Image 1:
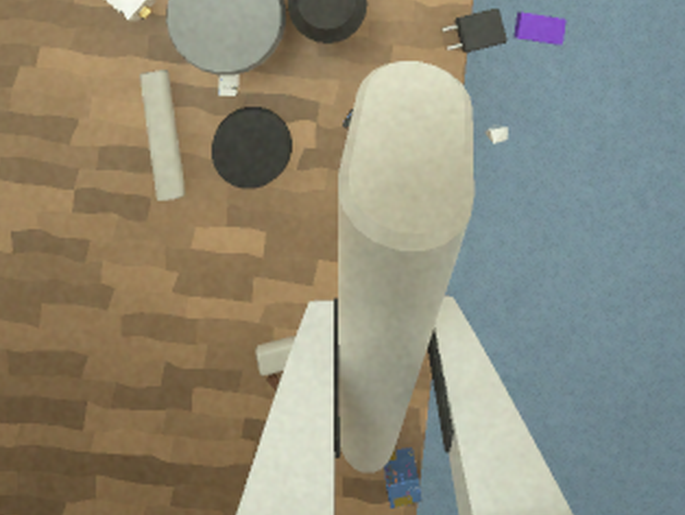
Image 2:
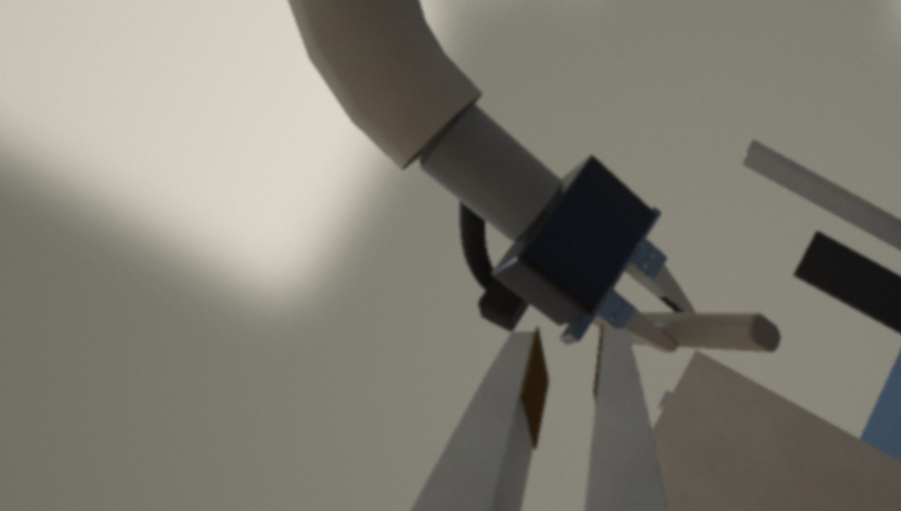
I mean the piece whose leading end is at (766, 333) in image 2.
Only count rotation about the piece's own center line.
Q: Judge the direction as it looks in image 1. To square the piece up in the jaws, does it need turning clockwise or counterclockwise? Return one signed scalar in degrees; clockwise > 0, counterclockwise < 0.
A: -12
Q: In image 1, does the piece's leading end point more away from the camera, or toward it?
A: Away
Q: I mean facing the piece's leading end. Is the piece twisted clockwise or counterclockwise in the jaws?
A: Counterclockwise
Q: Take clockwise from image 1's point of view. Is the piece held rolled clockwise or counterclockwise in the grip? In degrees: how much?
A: Clockwise, 12°
